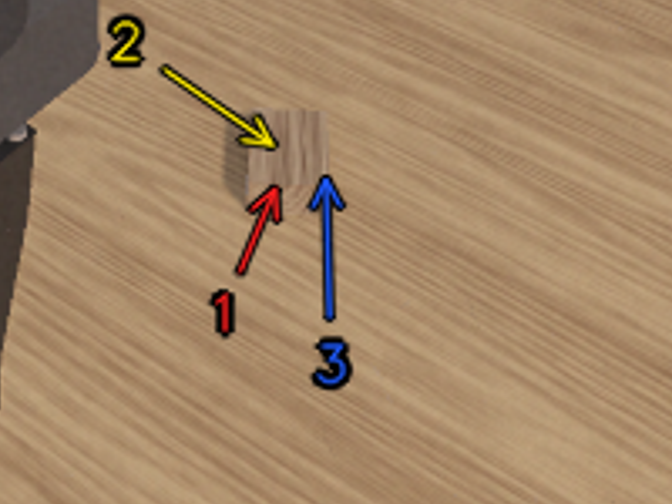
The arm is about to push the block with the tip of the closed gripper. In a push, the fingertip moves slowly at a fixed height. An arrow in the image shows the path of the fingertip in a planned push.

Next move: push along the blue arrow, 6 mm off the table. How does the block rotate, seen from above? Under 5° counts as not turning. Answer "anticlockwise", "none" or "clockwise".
anticlockwise
